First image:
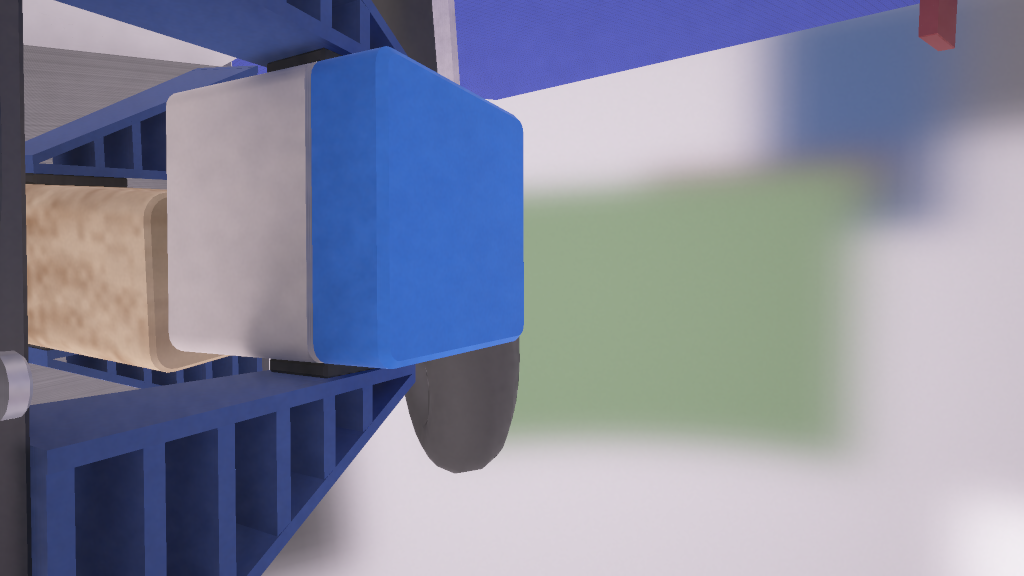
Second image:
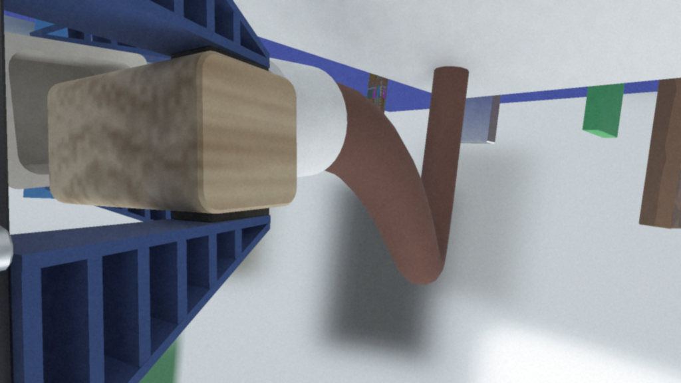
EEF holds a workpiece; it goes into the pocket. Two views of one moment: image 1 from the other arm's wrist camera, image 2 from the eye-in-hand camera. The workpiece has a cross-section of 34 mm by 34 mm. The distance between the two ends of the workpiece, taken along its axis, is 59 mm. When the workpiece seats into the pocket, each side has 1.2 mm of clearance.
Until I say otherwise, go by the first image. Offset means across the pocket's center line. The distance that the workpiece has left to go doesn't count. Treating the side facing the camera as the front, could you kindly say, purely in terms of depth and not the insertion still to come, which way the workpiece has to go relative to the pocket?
Toward the back
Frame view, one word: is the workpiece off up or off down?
down
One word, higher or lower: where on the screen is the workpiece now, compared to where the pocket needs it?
lower
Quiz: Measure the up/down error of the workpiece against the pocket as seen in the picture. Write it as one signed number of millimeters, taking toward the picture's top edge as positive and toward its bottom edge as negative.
-9.3 mm
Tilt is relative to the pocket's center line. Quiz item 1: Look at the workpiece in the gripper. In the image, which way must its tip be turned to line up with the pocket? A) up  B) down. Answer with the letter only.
A
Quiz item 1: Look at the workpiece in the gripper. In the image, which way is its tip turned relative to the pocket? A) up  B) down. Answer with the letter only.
B
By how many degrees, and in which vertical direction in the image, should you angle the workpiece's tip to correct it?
6° up
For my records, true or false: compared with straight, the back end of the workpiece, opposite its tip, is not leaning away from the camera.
True
